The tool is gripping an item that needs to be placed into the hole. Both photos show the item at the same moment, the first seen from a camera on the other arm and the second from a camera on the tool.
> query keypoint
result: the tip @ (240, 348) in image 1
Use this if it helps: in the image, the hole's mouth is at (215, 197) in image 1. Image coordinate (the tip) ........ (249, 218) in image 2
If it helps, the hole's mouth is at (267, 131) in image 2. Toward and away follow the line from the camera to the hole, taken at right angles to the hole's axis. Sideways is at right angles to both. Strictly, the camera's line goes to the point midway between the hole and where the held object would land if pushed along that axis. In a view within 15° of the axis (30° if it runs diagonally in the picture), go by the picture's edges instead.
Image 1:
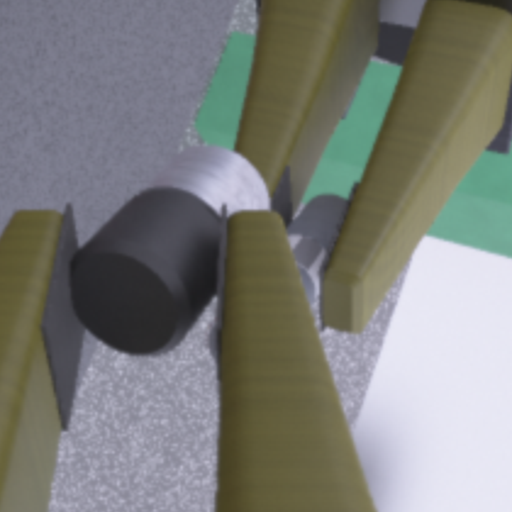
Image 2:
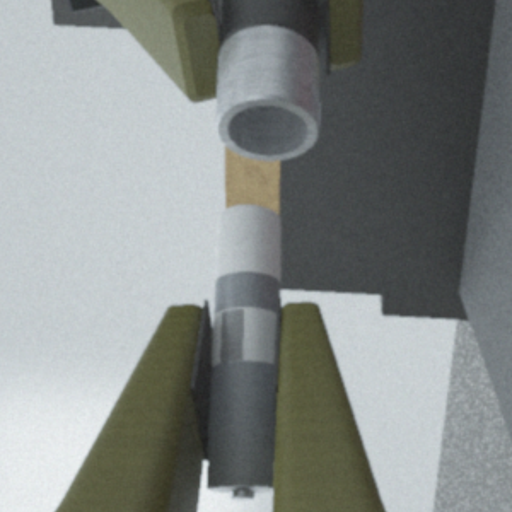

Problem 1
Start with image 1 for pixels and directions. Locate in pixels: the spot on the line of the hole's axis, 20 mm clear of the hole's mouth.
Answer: (269, 135)
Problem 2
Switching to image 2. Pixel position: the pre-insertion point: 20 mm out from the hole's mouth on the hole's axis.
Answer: (265, 259)
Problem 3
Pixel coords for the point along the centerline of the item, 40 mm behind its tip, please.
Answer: (243, 462)
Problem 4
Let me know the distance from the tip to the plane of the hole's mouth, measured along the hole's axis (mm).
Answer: 0.5 mm
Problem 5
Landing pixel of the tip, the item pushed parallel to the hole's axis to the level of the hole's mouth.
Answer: (249, 215)
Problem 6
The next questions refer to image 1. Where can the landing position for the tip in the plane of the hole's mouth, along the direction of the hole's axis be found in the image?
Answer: (239, 349)
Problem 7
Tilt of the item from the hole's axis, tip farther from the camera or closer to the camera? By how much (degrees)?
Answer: Closer, 3.4°
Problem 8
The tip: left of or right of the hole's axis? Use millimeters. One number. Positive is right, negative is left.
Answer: 14.1
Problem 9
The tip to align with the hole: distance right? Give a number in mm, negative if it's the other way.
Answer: -14.1
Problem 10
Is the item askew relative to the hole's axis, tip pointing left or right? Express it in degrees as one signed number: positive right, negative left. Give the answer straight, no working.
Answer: -2.1
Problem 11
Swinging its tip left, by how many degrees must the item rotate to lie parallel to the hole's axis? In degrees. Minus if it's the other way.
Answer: -2.1
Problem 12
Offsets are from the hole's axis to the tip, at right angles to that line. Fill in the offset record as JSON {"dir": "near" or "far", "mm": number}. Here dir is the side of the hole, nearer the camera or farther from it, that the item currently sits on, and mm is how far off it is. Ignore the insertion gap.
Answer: {"dir": "far", "mm": 17.7}
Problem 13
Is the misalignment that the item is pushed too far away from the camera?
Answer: Yes
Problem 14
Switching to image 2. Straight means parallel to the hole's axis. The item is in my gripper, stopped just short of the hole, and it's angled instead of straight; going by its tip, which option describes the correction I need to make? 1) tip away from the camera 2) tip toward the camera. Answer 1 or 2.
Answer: 1
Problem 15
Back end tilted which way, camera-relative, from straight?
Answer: Away from the camera.
